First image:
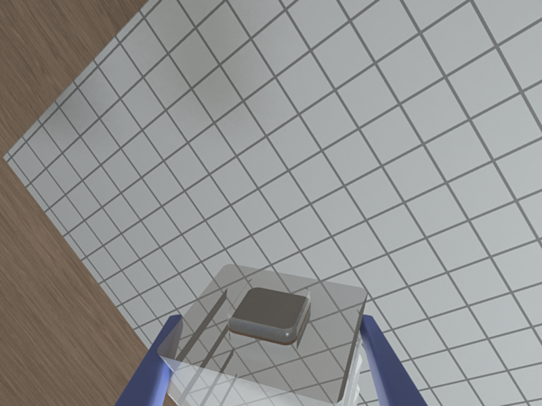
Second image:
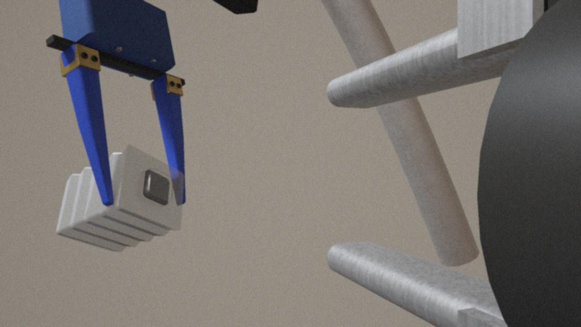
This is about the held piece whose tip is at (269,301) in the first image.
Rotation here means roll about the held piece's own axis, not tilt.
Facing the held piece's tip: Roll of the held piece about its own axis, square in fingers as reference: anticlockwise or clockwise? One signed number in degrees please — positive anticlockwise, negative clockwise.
-20
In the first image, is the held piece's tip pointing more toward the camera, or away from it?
Toward
